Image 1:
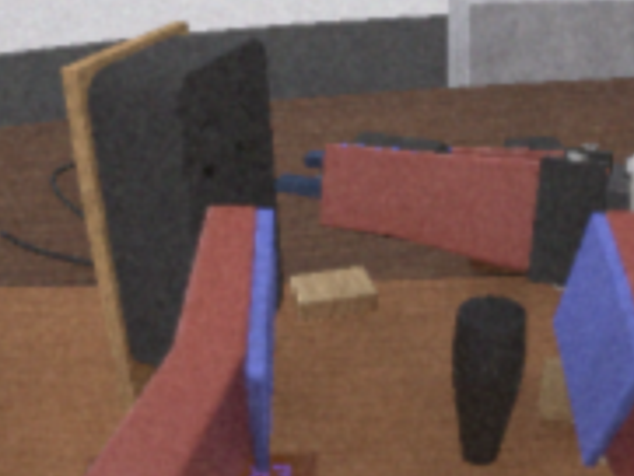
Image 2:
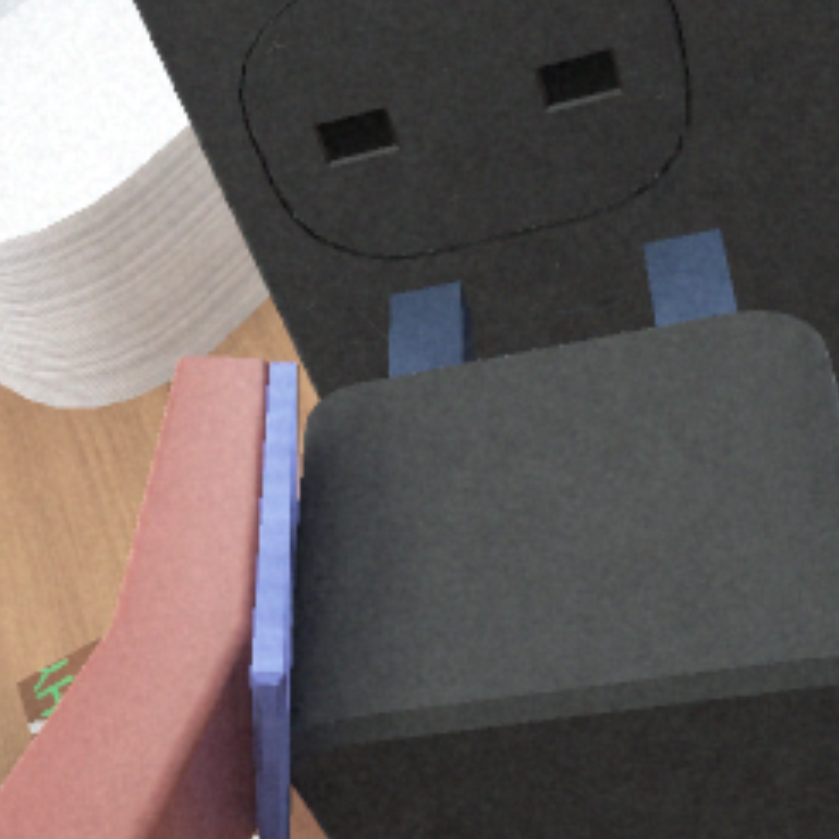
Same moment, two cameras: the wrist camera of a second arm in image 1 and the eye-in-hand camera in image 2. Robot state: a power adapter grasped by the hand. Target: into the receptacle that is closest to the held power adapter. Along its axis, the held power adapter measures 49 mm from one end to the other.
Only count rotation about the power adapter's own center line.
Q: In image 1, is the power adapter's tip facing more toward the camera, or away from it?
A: Away
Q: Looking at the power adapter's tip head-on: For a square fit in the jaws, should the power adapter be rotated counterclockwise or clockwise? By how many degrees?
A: 18.5° counterclockwise
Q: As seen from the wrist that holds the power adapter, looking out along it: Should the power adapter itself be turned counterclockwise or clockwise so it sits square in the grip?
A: Clockwise
